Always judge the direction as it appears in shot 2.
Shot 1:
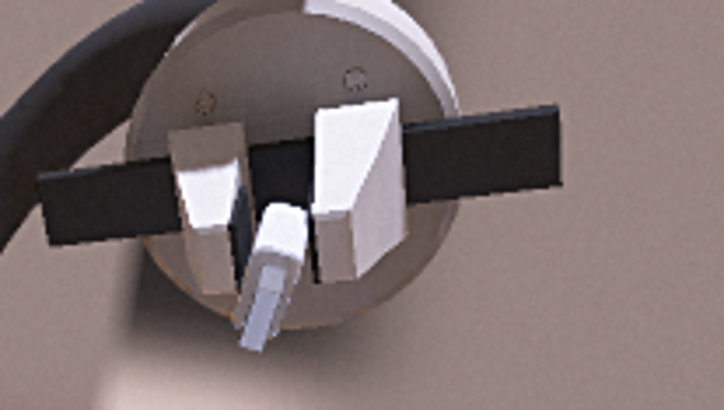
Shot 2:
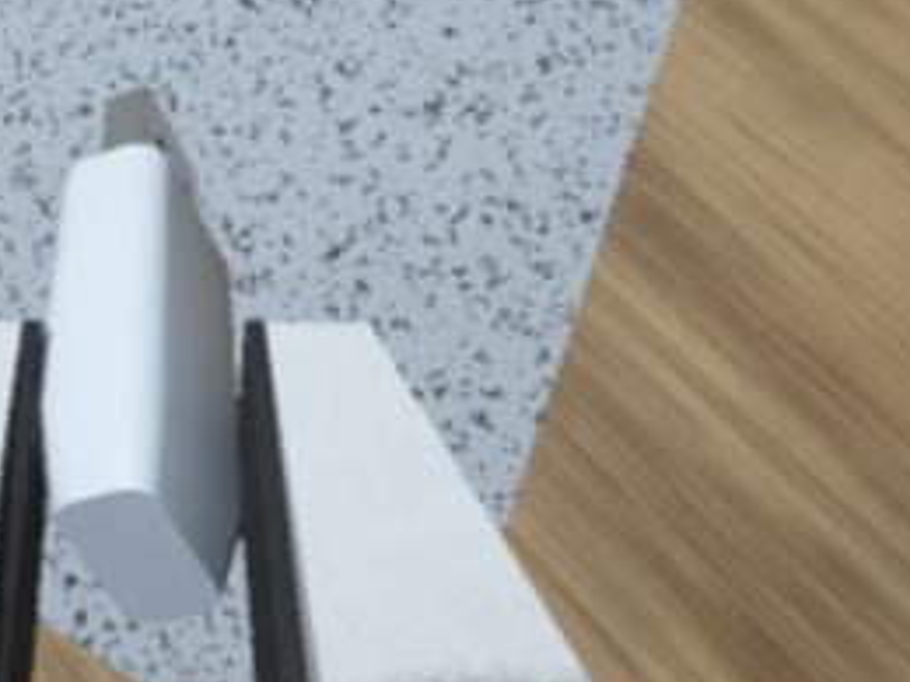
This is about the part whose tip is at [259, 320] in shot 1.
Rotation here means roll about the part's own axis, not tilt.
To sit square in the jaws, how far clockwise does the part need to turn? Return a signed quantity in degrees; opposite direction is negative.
24
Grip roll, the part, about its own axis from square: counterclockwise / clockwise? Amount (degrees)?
Counterclockwise, 24°
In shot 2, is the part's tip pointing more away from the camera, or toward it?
Away
